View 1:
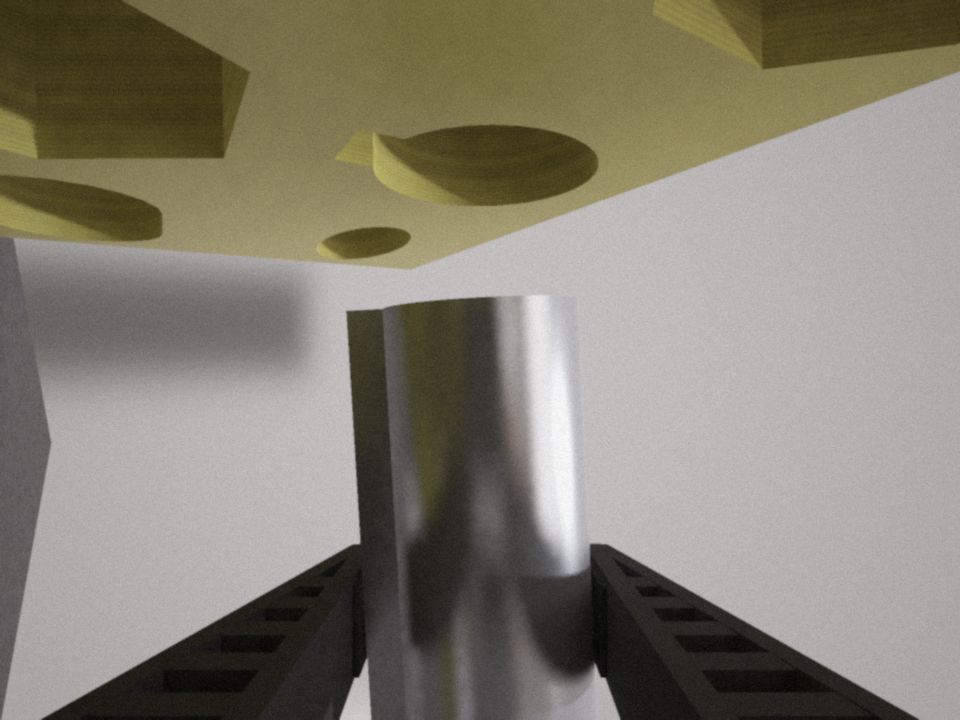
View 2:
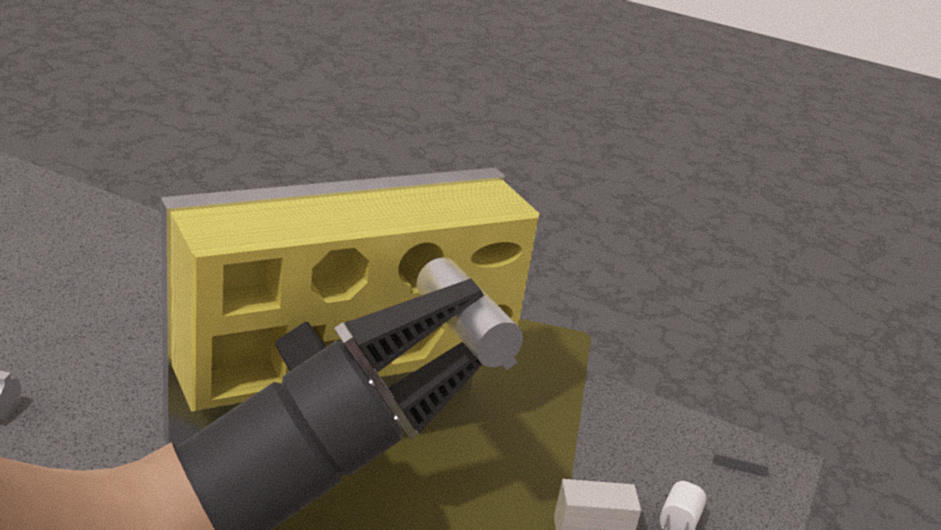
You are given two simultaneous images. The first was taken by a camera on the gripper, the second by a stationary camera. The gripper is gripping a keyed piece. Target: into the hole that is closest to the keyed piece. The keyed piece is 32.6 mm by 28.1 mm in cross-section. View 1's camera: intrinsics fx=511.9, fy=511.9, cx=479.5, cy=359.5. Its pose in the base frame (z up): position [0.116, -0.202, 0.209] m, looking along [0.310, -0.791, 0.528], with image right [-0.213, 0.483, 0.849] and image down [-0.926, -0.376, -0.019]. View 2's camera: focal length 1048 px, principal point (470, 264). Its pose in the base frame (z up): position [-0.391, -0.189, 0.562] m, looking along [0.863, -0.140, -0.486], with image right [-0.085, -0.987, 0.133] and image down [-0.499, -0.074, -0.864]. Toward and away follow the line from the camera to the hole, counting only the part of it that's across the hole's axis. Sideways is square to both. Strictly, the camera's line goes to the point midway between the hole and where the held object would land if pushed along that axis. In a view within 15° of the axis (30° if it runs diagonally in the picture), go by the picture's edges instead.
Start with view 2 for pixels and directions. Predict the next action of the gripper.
Turn the keyed piece 32° clockwise, as seen from its tail end. Move the keyed piece 2 mm left and 1 mm closer to the camera. Then guide it straight in.
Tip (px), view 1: (479, 305)
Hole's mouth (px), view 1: (486, 174)
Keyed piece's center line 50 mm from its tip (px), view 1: (497, 642)
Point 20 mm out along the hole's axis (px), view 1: (488, 316)
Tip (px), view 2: (438, 278)
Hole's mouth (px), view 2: (421, 264)
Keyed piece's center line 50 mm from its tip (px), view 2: (476, 320)
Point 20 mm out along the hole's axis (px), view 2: (435, 281)
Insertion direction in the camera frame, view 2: [-0.45, -0.49, 0.75]
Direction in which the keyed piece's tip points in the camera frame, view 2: [-0.46, -0.45, 0.77]
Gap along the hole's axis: 18 mm
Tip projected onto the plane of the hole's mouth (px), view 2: (425, 263)
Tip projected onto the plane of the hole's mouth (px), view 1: (478, 179)
